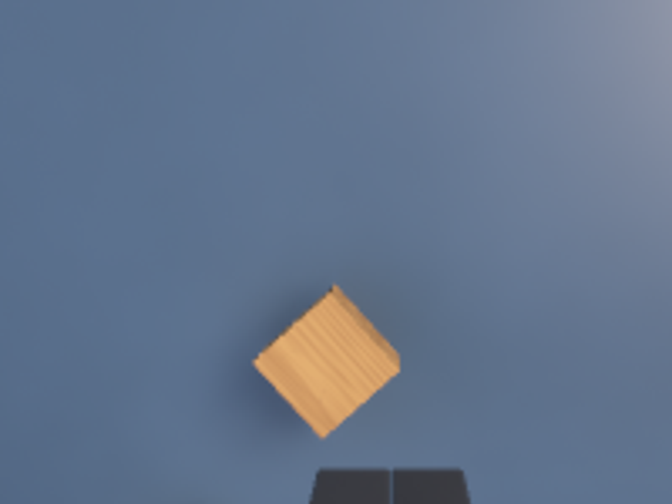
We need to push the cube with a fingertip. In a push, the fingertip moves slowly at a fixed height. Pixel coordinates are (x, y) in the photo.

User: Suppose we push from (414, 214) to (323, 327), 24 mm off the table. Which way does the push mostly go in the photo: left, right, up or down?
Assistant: down

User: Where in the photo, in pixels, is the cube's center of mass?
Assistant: (329, 358)

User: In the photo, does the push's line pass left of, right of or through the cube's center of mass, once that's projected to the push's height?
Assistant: Left of it

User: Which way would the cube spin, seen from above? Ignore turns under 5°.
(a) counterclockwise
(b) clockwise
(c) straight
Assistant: a
